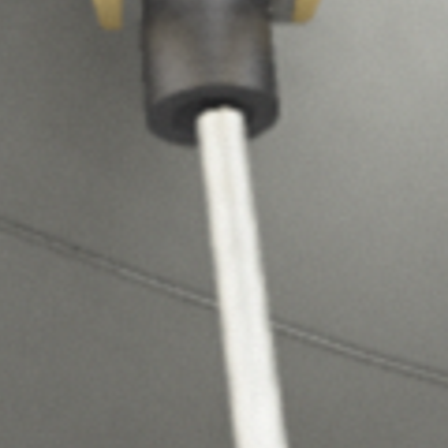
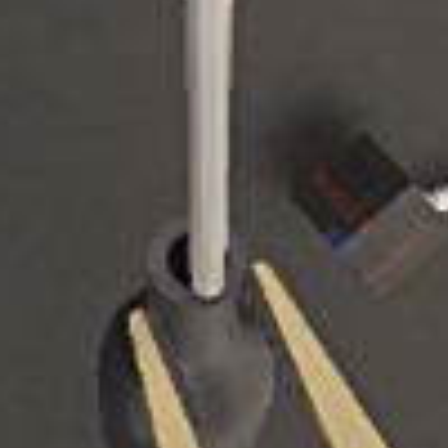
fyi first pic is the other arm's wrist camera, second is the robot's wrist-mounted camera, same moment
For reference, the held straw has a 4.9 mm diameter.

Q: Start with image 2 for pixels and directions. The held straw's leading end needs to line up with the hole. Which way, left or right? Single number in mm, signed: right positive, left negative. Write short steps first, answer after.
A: Tip at [207, 281], hole at [196, 259]
Gap along the axis ≈ 3.0 mm
Pushed straight in, it lands at [207, 287]
Its miss has a component of 13.4 px right
Scale that way ≈ 6.5 px/mm
Offset = 13.4 / 6.5 = 2.1 mm
Final answer: -2.1

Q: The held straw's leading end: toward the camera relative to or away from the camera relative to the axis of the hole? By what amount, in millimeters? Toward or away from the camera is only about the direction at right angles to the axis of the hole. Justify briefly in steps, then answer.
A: Image 2: tip at [207, 281], hole at [196, 259]
Image 1: tip at [220, 121], hole at [212, 117]
Let g be the gap along the axis, d the offset away from image 2's camera, and s the offset to the right in image 2
s ≈ 2.1 mm
In image 2 it looks -3.0 mm out along the axis: 0.32 g + 0.95 d - 0.01 s = -3.0
In image 1 it looks 0.5 mm out along the axis: 0.88 g + 0.38 d - 0.27 s = 0.5
Solving: g = 3.0 mm, d = -4.1 mm
Final answer: 4.1 mm toward

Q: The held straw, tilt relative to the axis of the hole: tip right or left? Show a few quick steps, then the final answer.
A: Tip at [207, 281]
50 mm back along its center line: [208, 162]
If it were straight, that would be at [222, 161]
The difference has a component of 14.5 px left
At about 7.84 px/mm, that's 14.5 / 7.84 = 1.8 mm
Its tail end leans asin(1.8 / 50) = 2° that way, so its tip points right
Final answer: Right

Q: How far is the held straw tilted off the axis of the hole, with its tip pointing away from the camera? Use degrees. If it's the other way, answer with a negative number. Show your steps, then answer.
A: If it were straight, the held straw would be seen about 18° from end-on
It's seen about 17° from end-on
Its tail end leans 18 - 17 = 1° toward the camera, so its tip points away from the camera
Final answer: 1
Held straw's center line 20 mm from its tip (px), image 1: [242, 295]
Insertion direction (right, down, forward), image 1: [-0.03, -0.87, 0.50]
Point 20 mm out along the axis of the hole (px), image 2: [201, 216]
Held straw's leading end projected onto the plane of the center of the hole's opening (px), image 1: [217, 97]
